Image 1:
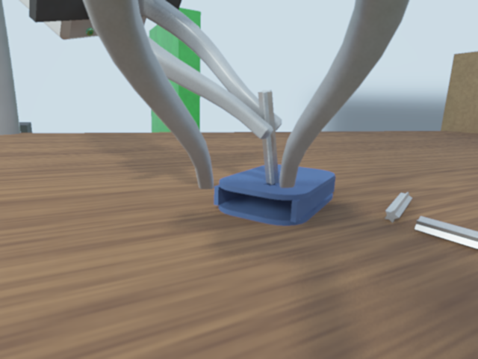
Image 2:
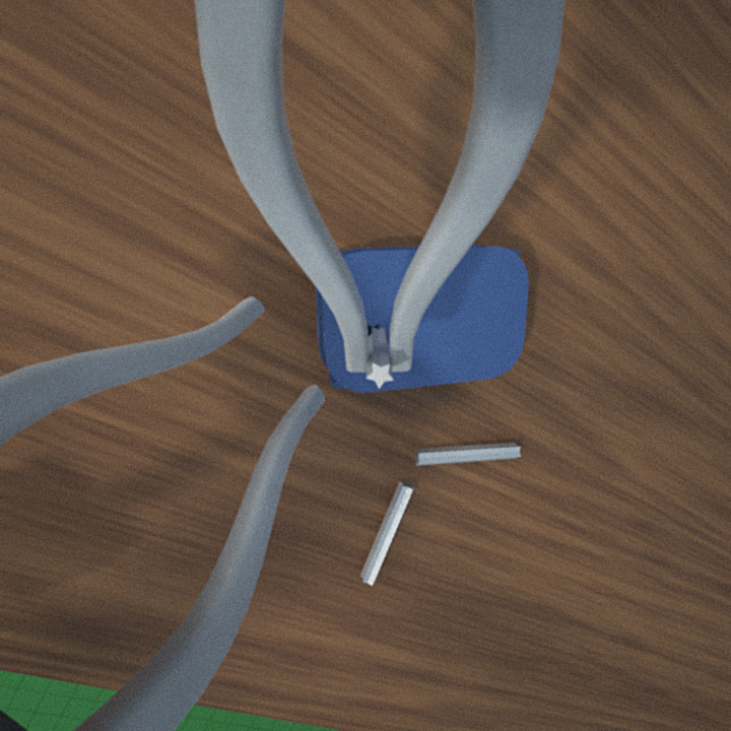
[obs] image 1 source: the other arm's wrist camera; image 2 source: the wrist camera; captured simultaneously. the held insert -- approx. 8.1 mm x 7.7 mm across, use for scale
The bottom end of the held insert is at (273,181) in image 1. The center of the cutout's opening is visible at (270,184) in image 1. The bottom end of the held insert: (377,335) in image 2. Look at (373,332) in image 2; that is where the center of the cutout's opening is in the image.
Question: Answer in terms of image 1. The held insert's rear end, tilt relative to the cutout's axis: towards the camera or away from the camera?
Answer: Towards
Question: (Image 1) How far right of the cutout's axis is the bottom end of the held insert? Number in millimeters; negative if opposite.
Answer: 1.3
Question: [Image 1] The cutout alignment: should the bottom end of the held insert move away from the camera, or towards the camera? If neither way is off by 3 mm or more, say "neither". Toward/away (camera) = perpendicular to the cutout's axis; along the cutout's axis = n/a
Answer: neither
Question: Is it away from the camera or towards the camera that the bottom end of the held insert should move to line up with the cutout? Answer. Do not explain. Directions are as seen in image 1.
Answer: Towards
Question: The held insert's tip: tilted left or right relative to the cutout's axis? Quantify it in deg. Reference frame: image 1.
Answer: 7 deg right
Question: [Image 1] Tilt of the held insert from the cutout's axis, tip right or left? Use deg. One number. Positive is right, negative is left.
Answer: 7
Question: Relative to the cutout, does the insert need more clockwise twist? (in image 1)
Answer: No.
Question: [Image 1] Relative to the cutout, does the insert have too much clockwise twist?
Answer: Yes.
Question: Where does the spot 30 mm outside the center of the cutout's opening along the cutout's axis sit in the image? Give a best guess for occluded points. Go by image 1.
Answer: (273,135)
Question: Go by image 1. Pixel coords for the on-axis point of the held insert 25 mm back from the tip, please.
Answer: (269,143)
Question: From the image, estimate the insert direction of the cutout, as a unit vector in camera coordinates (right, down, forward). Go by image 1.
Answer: [-0.04, 0.97, 0.22]
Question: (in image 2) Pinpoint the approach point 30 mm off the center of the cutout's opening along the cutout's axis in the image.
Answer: (396,351)
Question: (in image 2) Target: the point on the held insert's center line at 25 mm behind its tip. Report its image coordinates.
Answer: (378,350)
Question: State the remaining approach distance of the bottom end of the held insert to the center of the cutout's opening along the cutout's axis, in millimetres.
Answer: 1.2 mm
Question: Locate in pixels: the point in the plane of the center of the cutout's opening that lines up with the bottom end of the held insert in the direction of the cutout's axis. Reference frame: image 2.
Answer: (376,334)
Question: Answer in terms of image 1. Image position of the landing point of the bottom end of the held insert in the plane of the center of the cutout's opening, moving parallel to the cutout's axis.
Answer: (272,183)
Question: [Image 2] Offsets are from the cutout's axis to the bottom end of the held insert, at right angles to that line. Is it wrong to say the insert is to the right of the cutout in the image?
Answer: No
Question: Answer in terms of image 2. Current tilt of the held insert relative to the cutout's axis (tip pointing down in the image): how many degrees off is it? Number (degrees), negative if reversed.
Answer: 1
